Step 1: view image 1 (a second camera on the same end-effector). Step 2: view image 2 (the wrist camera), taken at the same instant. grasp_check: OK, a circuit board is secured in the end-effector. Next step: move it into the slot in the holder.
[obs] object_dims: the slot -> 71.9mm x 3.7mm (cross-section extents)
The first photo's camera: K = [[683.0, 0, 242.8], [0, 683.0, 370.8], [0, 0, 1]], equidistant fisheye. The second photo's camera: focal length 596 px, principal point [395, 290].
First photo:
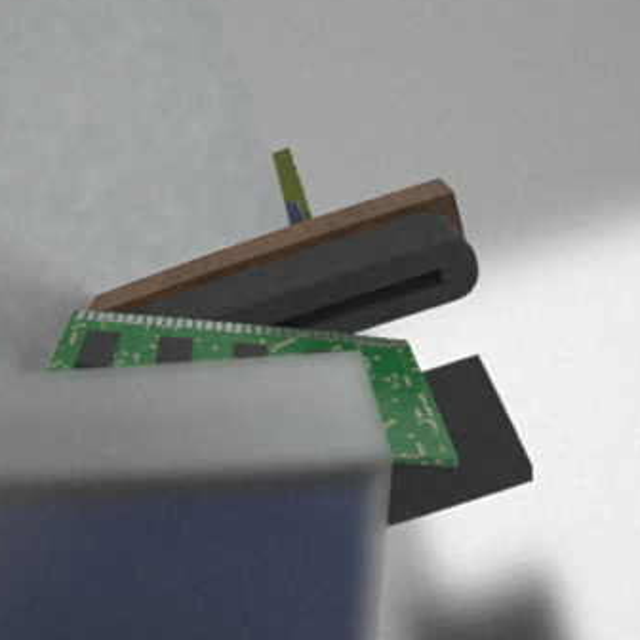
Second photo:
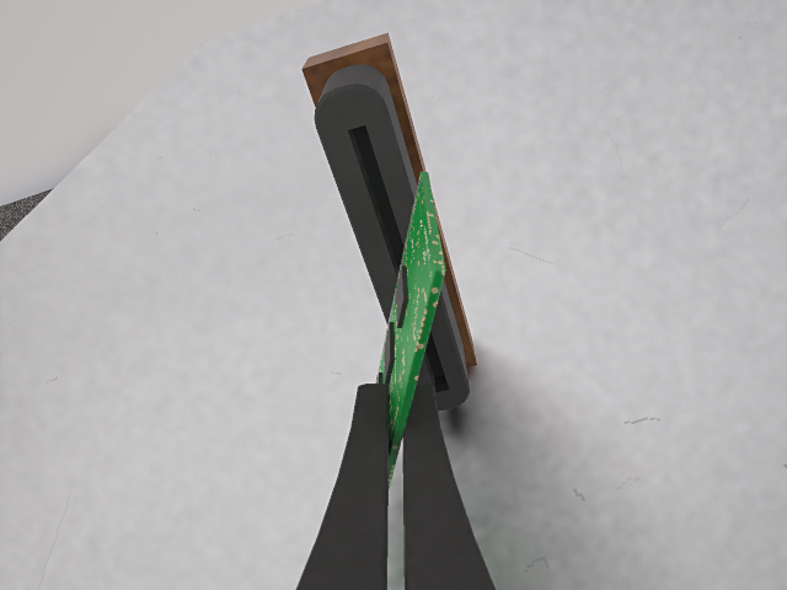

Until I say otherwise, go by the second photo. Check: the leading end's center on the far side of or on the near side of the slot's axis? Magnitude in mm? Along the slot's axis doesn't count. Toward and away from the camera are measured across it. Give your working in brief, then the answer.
The second photo: leading end at [393, 313], slot at [405, 277]
The first photo: leading end at [242, 327], slot at [280, 328]
Let g be the gap along the axis, d the offset away from the second photo's camera, and s the offset to the right in the second photo
s ≈ -2.8 mm
In the second photo it looks 8.3 mm out along the axis: 0.51 g + 0.86 d + 0.02 s = 8.3
In the first photo it looks -7.7 mm across the axis (right is positive): -1.0 d - 0.03 s = -7.7
Solving: g = 3.3 mm, d = 7.8 mm
Answer: 7.8 mm to the far side

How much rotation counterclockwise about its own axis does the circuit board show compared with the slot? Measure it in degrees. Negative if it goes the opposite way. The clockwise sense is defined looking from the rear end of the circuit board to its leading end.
-26

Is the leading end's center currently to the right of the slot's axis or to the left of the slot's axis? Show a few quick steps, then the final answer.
Leading end at [393, 313], slot at [405, 277]
Gap along the axis ≈ 3.4 mm
Pushed straight in, it lands at [393, 305]
Its miss has a component of 11.9 px left
Scale that way ≈ 4.3 px/mm
Offset = 11.9 / 4.3 = 2.8 mm
Answer: Left

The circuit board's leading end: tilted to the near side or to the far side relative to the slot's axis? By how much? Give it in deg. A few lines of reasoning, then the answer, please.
Leading end at [393, 313]
30 mm back along its center line: [395, 402]
If it were straight, that would be at [393, 403]
The difference has a component of 1.0 px to the near side
At about 3.97 px/mm, that's 1.0 / 3.97 = 0.3 mm
Its rear end leans asin(0.3 / 30) = 1° that way, so its leading end points to the far side
Answer: 1° to the far side

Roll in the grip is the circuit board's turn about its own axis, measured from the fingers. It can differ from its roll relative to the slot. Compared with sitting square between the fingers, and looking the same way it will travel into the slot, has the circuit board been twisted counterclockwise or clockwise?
clockwise

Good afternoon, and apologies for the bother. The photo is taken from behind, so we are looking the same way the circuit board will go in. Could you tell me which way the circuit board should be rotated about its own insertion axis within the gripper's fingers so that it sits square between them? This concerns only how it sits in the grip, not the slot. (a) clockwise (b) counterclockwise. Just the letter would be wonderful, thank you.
b
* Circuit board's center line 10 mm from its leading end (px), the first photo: [243, 351]
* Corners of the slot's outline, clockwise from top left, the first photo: [123, 372], [441, 268], [444, 284], [130, 386]
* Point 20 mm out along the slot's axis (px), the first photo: [285, 377]
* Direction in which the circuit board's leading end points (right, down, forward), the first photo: [-0.01, -0.52, 0.85]
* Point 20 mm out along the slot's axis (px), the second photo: [406, 328]
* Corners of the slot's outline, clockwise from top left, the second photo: [347, 130], [365, 125], [449, 389], [435, 392]
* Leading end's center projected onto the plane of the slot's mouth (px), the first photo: [242, 319]

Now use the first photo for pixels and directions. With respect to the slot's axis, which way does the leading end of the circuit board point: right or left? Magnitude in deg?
1° left
